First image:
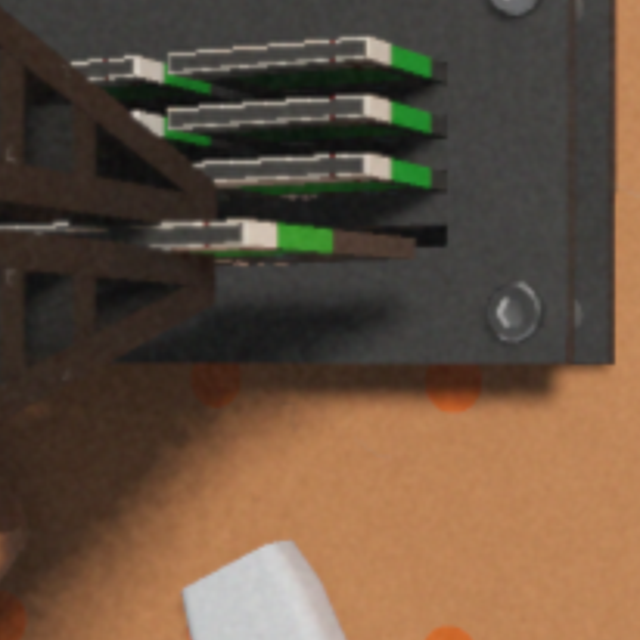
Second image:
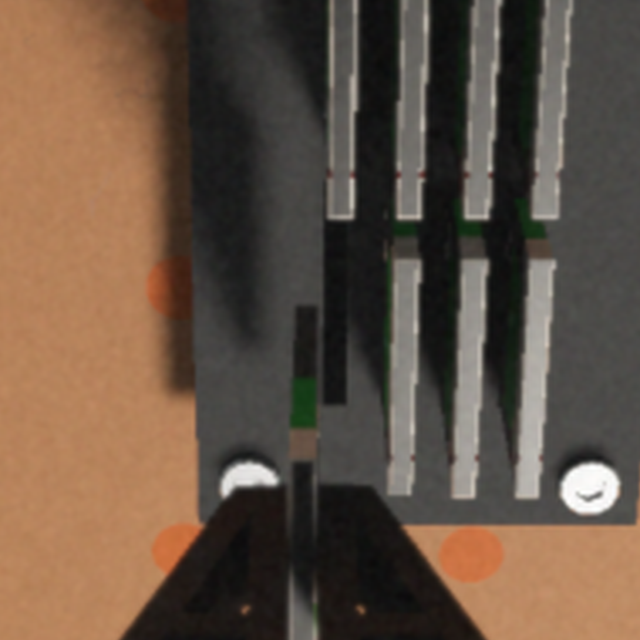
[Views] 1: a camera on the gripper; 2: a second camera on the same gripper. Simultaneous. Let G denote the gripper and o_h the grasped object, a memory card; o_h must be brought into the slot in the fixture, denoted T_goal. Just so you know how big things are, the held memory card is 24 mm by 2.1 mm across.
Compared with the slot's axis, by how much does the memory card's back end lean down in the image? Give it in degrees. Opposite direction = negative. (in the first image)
1.1
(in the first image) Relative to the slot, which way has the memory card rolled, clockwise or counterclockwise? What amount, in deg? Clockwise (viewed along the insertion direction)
0.3° counterclockwise
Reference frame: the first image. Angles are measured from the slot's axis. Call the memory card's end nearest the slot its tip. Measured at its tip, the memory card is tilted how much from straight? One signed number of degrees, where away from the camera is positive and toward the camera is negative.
-2.1°
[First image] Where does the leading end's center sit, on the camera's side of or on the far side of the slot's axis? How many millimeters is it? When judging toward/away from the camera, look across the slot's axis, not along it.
5.4 mm to the camera's side
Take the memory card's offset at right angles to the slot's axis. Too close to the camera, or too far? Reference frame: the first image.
Too close.
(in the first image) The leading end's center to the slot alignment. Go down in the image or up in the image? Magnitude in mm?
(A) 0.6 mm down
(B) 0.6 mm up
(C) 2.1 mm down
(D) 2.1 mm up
D
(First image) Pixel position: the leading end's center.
(313, 253)
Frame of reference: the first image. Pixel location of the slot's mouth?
(348, 238)
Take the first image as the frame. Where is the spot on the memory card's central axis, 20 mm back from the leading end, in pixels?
(206, 244)
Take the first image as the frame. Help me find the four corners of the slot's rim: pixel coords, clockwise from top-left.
(254, 230), (447, 223), (447, 246), (254, 252)
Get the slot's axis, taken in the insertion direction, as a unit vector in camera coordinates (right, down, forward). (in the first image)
[0.47, 0.00, 0.88]
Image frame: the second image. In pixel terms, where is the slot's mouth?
(335, 296)
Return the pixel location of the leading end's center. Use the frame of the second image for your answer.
(307, 424)
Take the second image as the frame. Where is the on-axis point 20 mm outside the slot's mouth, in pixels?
(338, 385)
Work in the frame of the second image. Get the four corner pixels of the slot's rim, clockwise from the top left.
(323, 179), (350, 180), (346, 406), (321, 406)
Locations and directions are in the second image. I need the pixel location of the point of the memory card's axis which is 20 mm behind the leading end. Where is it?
(304, 524)
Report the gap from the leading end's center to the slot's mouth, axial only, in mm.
17.9
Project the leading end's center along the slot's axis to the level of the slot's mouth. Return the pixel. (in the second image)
(306, 342)
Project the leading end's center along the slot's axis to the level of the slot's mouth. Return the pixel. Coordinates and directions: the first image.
(388, 262)
